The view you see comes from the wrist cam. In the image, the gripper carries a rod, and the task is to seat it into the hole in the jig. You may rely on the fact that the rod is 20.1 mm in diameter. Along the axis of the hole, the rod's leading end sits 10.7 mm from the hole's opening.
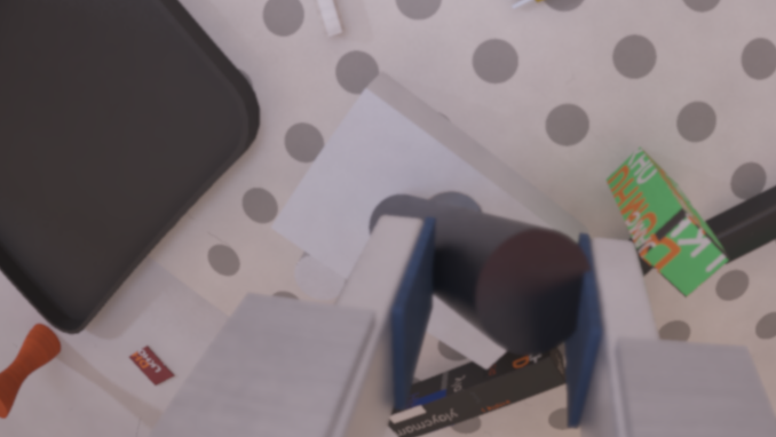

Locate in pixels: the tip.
x=401, y=226

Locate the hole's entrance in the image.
x=451, y=221

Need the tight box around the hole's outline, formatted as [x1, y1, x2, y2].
[420, 192, 483, 249]

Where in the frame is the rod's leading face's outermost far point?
x=397, y=258

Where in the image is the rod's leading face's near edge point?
x=404, y=193

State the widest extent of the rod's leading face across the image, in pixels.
66

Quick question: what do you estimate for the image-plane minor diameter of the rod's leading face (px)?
63

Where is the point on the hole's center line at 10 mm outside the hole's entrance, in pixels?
x=449, y=236

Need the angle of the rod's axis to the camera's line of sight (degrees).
14.4

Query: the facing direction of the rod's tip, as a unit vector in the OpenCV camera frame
[-0.36, -0.13, 0.93]

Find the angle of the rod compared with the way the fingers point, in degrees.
33.2

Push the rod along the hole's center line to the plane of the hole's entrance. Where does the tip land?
x=406, y=211

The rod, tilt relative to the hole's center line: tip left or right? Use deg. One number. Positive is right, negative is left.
-16.6

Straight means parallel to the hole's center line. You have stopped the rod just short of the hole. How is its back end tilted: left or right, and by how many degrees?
Right, 16.6°

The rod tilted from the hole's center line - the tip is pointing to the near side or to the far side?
Far side

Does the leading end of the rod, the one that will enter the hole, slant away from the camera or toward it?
away
